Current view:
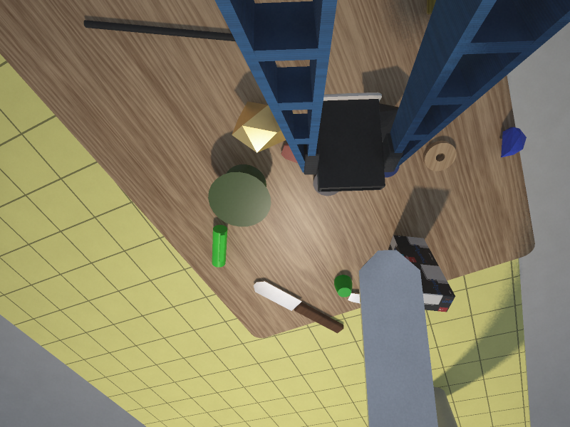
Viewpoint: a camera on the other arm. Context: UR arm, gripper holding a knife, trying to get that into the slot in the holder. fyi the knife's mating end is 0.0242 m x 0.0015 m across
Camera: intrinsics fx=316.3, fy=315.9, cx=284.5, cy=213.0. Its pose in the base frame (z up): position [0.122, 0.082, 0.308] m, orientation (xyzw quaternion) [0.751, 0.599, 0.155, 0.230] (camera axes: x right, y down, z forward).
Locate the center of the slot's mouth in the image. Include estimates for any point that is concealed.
[350, 189]
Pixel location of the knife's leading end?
[387, 250]
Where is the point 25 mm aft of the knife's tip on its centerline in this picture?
[393, 316]
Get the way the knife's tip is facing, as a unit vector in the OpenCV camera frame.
[-0.01, -0.97, 0.25]
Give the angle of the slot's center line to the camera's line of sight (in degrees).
78
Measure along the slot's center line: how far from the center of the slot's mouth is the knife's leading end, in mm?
29 mm
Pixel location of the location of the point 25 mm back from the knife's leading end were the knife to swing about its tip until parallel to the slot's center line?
[392, 315]
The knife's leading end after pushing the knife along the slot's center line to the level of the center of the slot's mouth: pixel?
[381, 180]
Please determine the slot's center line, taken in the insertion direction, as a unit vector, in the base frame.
[-0.76, 0.12, -0.64]
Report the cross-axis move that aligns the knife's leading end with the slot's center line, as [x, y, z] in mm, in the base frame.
[8.3, -12.1, -12.1]
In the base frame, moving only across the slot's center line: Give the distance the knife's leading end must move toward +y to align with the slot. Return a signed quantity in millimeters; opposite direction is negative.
-12
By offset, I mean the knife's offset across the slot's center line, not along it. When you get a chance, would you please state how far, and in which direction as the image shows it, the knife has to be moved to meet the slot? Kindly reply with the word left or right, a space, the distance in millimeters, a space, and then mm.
left 13 mm
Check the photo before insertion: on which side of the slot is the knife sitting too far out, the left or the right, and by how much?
The right, 13 mm
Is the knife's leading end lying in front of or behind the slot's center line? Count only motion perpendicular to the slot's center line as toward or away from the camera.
In front
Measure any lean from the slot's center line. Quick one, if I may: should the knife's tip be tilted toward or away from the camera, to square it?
Toward
